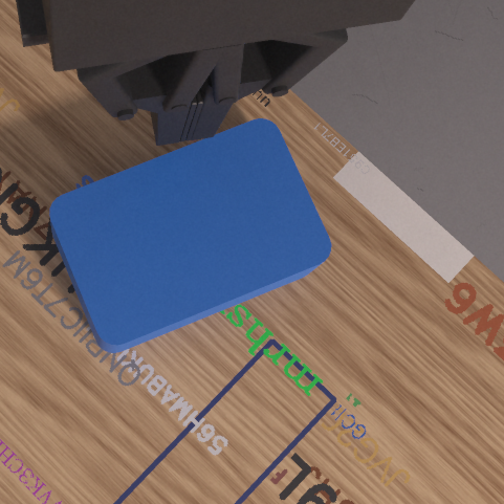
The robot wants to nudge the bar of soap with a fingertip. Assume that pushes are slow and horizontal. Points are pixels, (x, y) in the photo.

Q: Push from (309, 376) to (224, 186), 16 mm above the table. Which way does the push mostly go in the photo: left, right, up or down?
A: up

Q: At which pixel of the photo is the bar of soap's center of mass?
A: (186, 237)

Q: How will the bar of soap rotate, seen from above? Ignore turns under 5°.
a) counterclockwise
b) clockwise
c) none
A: a
